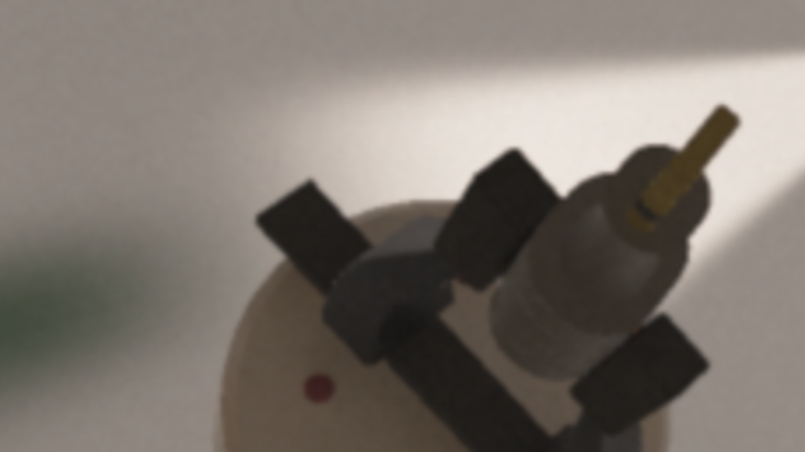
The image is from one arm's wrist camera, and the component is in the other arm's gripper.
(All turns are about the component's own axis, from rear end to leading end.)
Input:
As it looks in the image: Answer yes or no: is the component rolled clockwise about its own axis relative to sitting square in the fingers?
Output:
No
